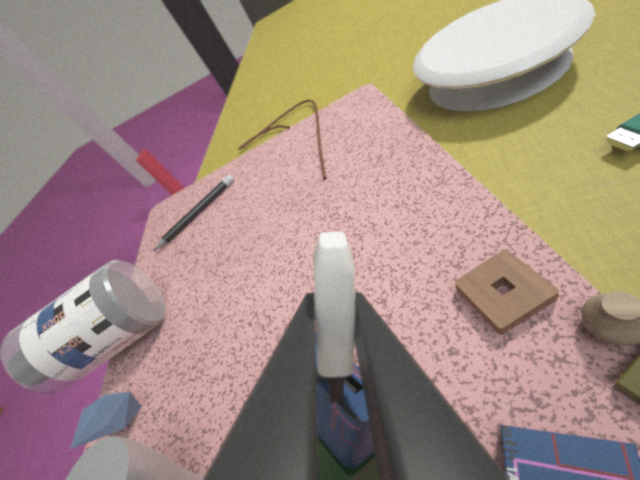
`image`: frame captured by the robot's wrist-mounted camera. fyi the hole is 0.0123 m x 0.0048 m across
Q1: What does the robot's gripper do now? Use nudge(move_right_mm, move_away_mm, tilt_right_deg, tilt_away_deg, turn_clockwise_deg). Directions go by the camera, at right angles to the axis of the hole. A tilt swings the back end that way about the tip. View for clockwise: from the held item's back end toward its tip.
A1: nudge(3.5, 5.4, 7, 6, -38)
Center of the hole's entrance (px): [347, 378]
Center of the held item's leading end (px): [335, 386]
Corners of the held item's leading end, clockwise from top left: [327, 372], [340, 371], [343, 402], [329, 403]
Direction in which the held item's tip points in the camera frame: [0.03, 0.90, 0.43]
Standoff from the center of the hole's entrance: 1 mm
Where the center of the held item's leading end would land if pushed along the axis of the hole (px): [334, 388]
